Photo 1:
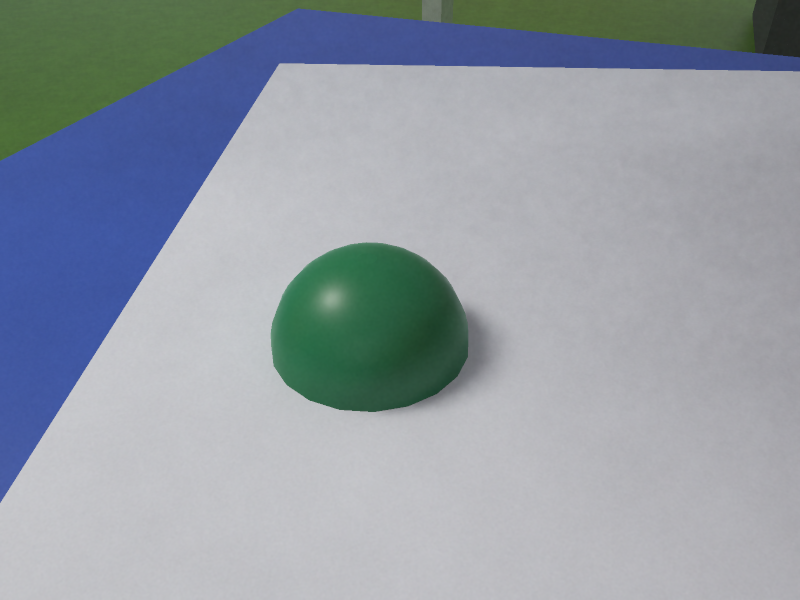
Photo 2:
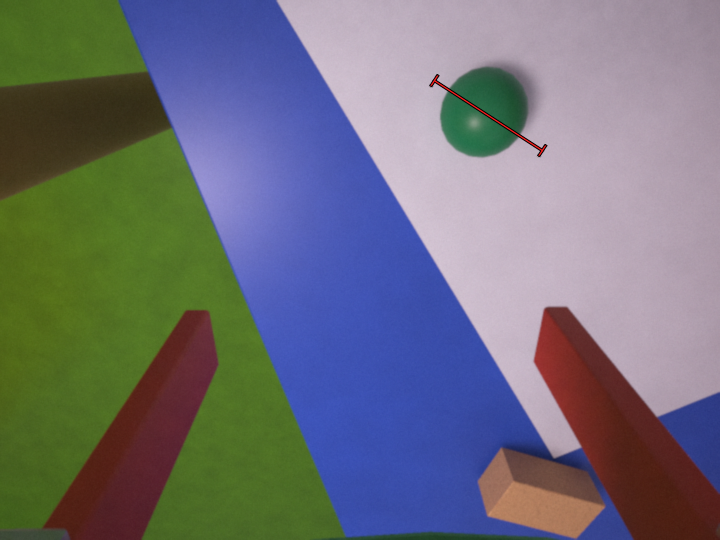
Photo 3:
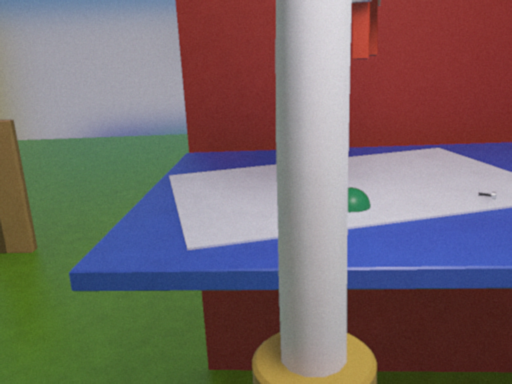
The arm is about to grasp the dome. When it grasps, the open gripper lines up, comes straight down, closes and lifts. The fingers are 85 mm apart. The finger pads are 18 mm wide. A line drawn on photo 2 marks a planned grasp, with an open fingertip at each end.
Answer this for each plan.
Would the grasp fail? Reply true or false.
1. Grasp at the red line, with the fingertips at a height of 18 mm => true
